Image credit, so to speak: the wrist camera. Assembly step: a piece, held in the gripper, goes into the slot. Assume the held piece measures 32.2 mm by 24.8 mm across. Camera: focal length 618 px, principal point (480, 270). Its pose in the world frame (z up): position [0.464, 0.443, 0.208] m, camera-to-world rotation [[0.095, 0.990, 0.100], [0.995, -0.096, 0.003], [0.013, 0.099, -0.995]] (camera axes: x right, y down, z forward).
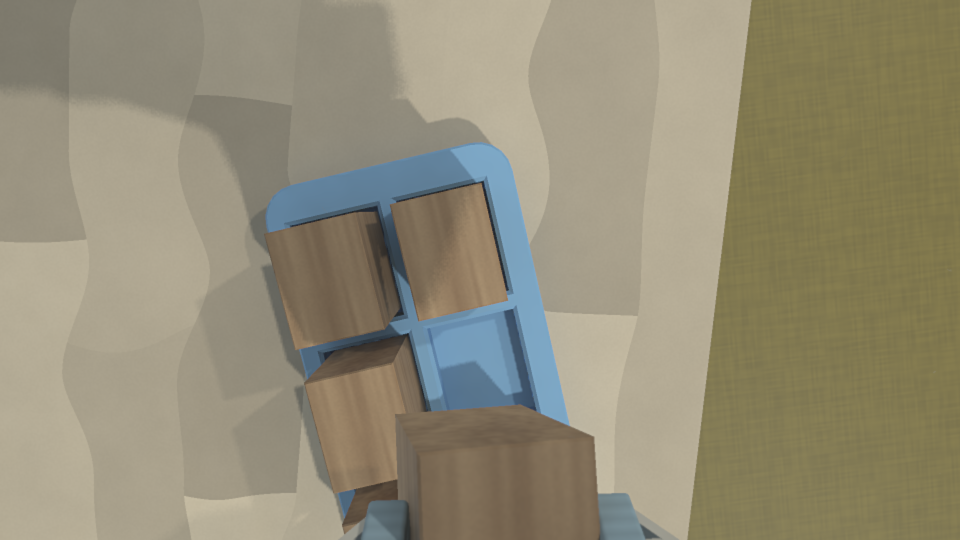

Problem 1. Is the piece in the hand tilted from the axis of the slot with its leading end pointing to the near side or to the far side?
far side
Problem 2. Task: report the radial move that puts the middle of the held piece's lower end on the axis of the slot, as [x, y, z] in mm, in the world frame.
[-2.2, 5.5, 0.0]
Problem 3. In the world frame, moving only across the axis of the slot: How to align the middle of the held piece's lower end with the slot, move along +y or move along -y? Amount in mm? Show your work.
Move right ≈ 5.3 mm, along [0.08, 1.00, 0.00]
Move to the far side ≈ -2.7 mm, along [1.00, -0.08, 0.00]
y: 5.3 × 1.0 + -2.7 × -0.08 = 5.5 mm
Answer: +y, 5.5 mm
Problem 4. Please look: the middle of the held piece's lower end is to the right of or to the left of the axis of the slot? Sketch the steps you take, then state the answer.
Leading end at (462, 493), slot at (482, 372)
Gap along the axis ≈ 78.0 mm
Pushed straight in, it lands at (466, 381)
Its miss has a component of 16.6 px left
Scale that way ≈ 3.13 px/mm
Offset = 16.6 / 3.13 = 5.3 mm
Answer: left
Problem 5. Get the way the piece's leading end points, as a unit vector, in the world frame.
[0.17, -0.21, -0.96]
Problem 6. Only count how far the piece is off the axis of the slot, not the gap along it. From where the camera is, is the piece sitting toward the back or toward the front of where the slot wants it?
back
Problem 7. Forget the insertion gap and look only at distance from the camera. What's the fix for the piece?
Move it toward the camera.
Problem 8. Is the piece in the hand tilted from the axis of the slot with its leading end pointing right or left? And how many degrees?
left, 11°
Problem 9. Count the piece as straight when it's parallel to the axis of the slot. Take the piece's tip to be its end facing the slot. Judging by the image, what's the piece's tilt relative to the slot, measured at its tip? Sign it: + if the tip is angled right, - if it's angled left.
-11°
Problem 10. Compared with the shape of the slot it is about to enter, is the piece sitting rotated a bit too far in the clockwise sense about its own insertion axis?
Yes
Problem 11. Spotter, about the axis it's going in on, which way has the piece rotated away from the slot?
Clockwise
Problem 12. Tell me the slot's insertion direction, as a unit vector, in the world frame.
[0.00, 0.00, -1.00]
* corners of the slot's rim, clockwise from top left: (426, 329), (513, 309), (537, 415), (452, 435)
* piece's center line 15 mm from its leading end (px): (478, 515)
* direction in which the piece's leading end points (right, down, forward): [-0.21, 0.09, 0.97]
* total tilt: 16°
